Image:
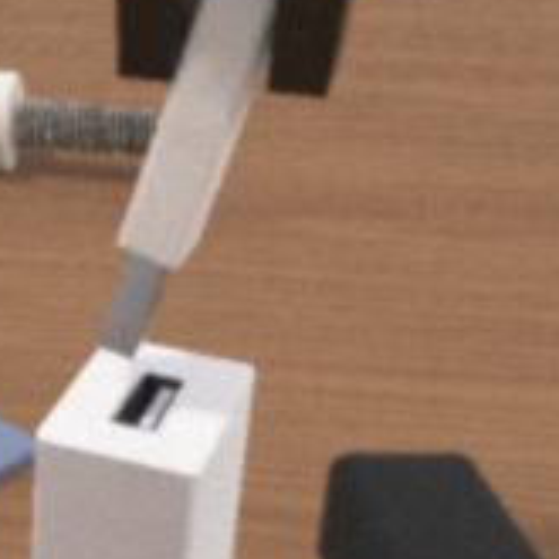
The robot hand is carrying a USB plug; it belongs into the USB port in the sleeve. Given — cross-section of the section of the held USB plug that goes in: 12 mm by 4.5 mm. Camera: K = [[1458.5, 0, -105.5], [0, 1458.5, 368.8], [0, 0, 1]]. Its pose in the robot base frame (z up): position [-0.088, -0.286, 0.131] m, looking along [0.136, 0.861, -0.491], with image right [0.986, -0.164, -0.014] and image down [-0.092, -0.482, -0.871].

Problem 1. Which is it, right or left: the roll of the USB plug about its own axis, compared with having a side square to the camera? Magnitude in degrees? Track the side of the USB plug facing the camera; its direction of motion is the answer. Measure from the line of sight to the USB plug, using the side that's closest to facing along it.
left, 5°
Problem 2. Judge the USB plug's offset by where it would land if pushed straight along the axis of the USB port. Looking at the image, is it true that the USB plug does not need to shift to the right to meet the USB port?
No
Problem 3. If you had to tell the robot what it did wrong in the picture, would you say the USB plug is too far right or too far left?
I'd say it's too far left.
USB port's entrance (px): [149, 400]
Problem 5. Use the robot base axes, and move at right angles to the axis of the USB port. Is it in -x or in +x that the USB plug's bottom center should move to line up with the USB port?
+x
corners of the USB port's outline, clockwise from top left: [144, 371], [186, 380], [154, 431], [110, 421]
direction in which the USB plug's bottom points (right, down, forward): [-0.27, 0.89, 0.38]
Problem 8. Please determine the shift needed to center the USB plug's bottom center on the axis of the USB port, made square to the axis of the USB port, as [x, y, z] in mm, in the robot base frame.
[2.2, -4.4, 0.0]
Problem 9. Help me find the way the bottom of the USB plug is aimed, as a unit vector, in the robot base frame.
[-0.29, -0.06, -0.95]
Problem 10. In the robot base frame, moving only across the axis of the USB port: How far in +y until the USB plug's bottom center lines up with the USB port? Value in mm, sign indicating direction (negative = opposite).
-4.4
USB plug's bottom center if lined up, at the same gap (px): [153, 357]
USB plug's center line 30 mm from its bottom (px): [213, 91]
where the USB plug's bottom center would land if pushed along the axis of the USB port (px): [120, 383]
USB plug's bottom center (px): [123, 340]
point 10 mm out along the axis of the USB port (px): [155, 323]
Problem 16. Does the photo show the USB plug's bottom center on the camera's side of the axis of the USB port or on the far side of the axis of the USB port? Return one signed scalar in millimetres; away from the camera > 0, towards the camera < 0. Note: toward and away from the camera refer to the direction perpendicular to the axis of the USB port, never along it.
+3.4
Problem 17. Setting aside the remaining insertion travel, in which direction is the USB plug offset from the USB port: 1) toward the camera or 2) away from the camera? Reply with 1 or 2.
2
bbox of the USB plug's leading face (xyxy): [94, 320, 150, 362]
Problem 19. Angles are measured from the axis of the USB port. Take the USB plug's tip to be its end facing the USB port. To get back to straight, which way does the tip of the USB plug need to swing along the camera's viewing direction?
Away from the camera
